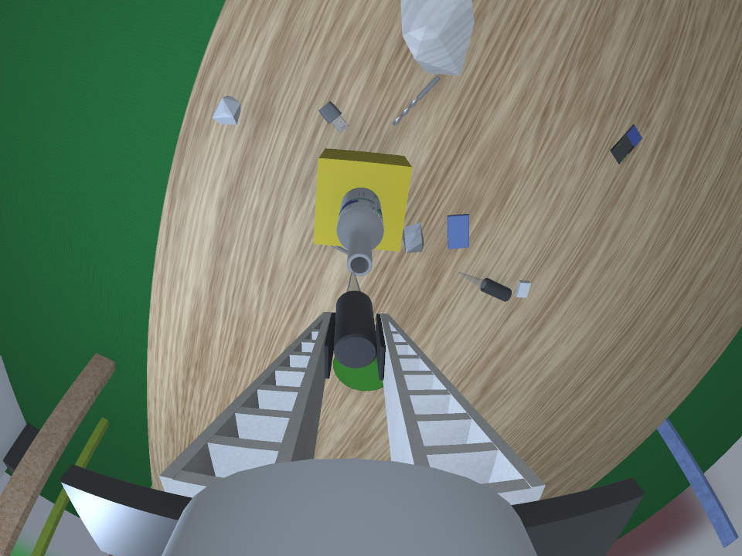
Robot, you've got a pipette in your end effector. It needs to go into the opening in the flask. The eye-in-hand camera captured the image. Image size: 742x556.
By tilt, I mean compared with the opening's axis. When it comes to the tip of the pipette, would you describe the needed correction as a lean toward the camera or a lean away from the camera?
Toward
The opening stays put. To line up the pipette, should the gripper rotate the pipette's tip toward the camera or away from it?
Rotate the tip 3° toward the camera.
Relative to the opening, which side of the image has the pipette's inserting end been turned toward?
Left
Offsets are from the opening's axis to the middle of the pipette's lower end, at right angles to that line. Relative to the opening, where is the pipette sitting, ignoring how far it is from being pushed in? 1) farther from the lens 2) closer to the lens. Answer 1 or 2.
1
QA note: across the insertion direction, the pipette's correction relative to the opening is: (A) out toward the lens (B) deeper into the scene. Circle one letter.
A
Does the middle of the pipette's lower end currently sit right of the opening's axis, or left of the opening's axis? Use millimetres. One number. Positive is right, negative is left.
-4
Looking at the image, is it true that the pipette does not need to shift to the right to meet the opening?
No
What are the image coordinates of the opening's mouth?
[359, 265]
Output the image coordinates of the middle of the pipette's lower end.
[352, 273]
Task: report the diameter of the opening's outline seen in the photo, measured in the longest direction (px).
19 px
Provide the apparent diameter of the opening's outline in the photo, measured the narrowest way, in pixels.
16 px
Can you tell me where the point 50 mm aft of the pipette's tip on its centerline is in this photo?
[354, 314]
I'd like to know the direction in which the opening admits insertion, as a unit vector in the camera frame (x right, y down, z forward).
[-0.02, -0.47, 0.88]
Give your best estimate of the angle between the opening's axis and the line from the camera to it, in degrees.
26°
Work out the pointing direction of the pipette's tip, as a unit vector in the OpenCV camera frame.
[-0.06, -0.44, 0.90]
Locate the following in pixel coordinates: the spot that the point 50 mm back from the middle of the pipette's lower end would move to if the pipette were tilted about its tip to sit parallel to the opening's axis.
[350, 318]
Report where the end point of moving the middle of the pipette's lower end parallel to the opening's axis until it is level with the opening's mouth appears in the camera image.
[353, 267]
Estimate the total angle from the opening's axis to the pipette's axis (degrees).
3°
